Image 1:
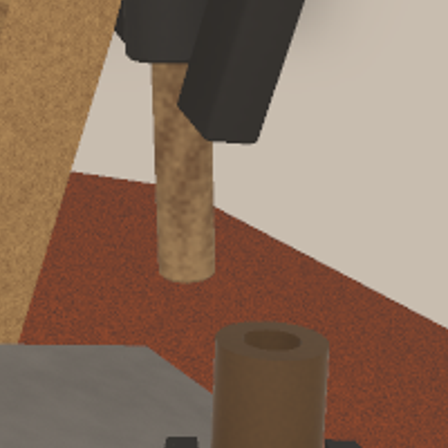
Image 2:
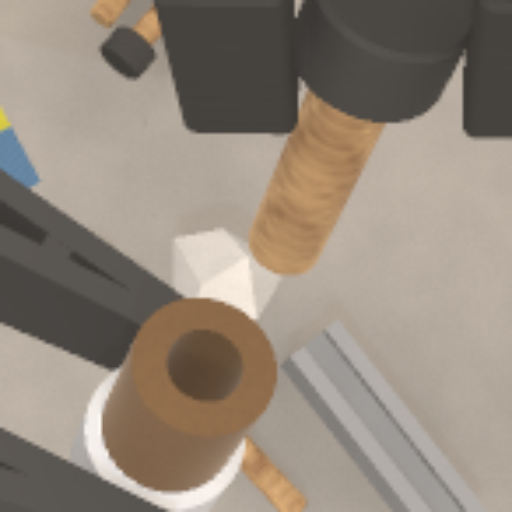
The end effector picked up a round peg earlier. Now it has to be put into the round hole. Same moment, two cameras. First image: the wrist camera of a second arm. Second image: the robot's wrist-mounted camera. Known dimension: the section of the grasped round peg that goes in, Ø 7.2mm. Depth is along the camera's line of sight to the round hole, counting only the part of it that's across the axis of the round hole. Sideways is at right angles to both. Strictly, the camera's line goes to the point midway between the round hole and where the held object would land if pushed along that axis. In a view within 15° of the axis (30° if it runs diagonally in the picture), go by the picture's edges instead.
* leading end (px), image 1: [187, 274]
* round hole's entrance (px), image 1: [272, 340]
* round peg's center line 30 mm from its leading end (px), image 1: [180, 40]
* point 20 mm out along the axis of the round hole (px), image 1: [279, 187]
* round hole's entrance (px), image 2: [205, 365]
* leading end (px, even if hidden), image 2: [283, 246]
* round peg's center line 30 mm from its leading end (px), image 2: [373, 46]
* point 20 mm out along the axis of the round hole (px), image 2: [259, 273]
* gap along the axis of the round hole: 8 mm
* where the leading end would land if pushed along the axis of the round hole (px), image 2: [261, 283]
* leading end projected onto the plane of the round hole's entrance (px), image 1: [185, 334]

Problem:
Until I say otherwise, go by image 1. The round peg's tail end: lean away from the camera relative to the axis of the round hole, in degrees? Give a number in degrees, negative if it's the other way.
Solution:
-4.0

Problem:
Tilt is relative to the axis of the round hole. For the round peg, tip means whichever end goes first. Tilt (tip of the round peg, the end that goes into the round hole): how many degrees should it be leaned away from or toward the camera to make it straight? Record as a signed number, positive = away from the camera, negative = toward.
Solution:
-4.0°

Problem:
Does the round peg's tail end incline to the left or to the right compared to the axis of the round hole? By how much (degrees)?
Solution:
left, 3.4°

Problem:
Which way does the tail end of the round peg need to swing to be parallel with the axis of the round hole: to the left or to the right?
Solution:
right
